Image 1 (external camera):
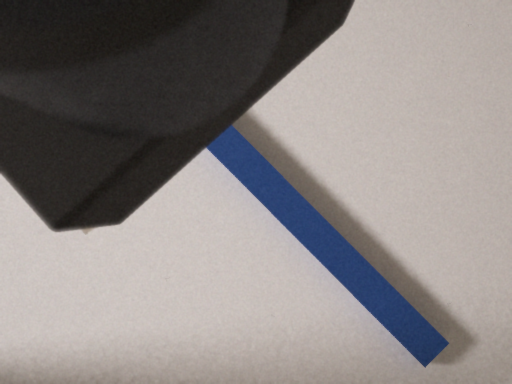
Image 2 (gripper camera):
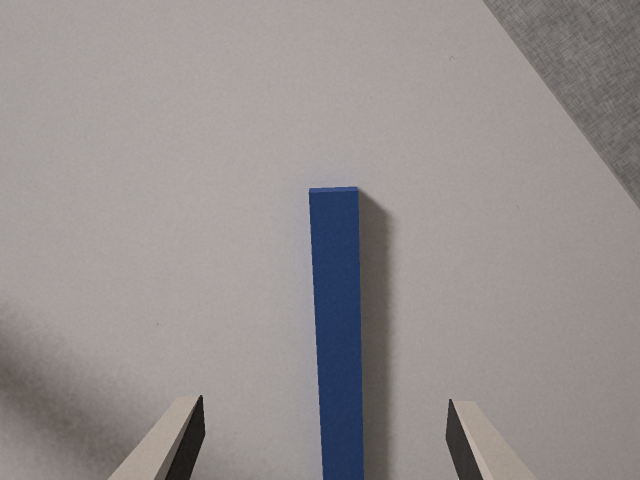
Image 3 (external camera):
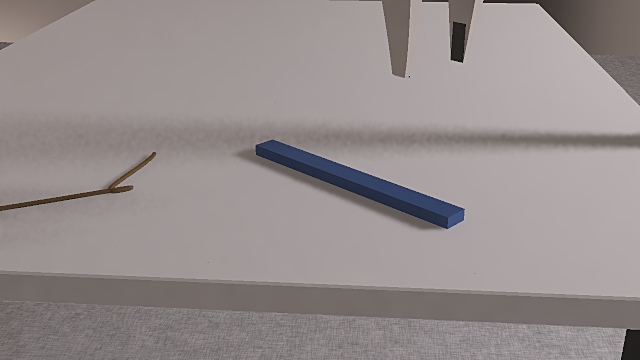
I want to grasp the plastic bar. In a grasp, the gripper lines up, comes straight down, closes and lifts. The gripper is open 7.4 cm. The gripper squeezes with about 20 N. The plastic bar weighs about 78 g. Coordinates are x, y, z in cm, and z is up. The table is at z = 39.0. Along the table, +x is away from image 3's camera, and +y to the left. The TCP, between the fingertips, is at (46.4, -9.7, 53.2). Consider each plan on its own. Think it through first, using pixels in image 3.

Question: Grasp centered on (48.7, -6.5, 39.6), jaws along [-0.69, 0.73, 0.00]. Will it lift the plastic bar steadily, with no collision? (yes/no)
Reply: Open fingertips: (363, 204) and (412, 183)
Their height above the table: 0.6 cm
Way in: clear.
The fingers overlap it by 0.6 cm from their tips.
Width at the pads: 2.6 cm
Once gripped, the pads press on it head-on.
Weight: about 78 g
Center of mass: (350, 179), 5.3 cm horizontally from the middle of where it's gripped
The pads can hold that.
Answer: yes

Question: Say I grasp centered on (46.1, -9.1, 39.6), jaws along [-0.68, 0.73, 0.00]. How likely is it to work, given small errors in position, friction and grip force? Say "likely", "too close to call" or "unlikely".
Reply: Open fingertips: (391, 216) and (441, 195)
Their height above the table: 0.6 cm
Way in: clear.
The fingers overlap it by 0.6 cm from their tips.
Width at the pads: 2.6 cm
Once gripped, the pads press on it head-on.
Weight: about 78 g
Center of mass: (350, 179), 9.0 cm horizontally from the middle of where it's gripped
The pads can hold that.
Answer: likely

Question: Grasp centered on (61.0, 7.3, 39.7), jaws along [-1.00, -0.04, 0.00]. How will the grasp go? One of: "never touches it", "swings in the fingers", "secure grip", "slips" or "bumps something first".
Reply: Open fingertips: (261, 137) and (259, 160)
Their height above the table: 0.7 cm
Way in: clear.
The fingers overlap it by 0.5 cm from their tips.
They meet a corner or a slope.
That's too steep for friction to hold.
Answer: slips

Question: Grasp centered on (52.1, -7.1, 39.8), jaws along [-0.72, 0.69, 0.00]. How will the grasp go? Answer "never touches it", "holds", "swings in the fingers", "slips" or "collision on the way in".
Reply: Open fingertips: (368, 189) and (413, 169)
Their height above the table: 0.8 cm
Way in: a finger hits the plastic bar at (373, 187).
Answer: collision on the way in

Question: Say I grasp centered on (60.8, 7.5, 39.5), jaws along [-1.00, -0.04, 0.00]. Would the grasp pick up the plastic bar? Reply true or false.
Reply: Open fingertips: (258, 139) and (256, 162)
Their height above the table: 0.5 cm
Way in: clear.
The fingers overlap it by 0.7 cm from their tips.
They meet a corner or a slope.
That's too steep for friction to hold.
Answer: false

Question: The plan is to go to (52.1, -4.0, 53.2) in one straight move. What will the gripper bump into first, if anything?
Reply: Path of the gripper's tip: (431, 68) to (365, 53)
Height above the table: 14.2 cm to 14.2 cm
Nothing is in the way.
Answer: Nothing

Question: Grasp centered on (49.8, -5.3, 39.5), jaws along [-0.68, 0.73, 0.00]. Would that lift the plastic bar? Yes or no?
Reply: Open fingertips: (349, 201) and (399, 181)
Their height above the table: 0.5 cm
Way in: clear.
The fingers overlap it by 0.8 cm from their tips.
Width at the pads: 2.6 cm
Once gripped, the pads press on it head-on.
Weight: about 78 g
Center of mass: (350, 179), 3.6 cm horizontally from the middle of where it's gripped
The pads can hold that.
Answer: Yes

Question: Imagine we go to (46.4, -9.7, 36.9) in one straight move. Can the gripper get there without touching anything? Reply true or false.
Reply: Path of the gripper's tip: (431, 68) to (421, 228)
Height above the table: 14.2 cm to -2.1 cm
After 14.3 cm, a finger hits the table at (452, 201).
Answer: false
